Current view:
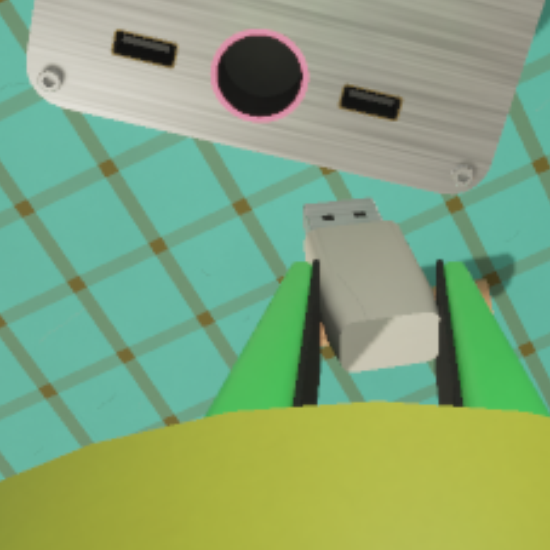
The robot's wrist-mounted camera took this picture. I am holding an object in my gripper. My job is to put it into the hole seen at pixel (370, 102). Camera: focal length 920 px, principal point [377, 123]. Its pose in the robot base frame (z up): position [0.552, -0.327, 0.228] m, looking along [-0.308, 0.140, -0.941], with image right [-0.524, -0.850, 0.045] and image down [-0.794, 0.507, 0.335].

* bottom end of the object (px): [337, 211]
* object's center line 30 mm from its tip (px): [378, 311]
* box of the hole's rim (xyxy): [339, 85, 402, 120]
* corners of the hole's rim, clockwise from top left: [345, 85], [402, 98], [395, 120], [339, 106]
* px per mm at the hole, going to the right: 4.7
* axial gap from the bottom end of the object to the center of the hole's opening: 43.2 mm
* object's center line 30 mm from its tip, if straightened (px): [338, 303]

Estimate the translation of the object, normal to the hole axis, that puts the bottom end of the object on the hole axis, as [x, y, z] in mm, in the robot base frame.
[0.5, -8.9, 0.0]

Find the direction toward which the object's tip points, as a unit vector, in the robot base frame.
[0.15, 0.13, -0.98]

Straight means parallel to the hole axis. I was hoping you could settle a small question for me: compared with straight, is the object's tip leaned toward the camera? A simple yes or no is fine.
Yes

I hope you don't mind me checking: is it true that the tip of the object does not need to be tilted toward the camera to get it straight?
Yes

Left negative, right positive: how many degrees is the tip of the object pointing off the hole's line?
-10.7°

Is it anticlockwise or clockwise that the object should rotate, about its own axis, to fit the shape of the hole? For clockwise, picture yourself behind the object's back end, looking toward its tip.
clockwise

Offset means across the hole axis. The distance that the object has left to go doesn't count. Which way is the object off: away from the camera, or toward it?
away

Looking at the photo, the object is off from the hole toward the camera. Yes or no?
No

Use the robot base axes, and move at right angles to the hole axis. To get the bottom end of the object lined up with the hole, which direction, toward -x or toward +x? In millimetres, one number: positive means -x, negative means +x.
-0.5

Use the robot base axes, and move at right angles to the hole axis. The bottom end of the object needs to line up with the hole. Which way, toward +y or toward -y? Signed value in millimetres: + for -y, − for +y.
8.9

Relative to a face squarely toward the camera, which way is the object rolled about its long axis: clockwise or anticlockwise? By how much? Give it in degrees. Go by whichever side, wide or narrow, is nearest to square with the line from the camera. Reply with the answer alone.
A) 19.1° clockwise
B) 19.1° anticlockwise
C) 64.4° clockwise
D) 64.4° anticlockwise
A

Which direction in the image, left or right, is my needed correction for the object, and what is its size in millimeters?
Right, 7.5 mm
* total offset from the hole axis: 8.9 mm
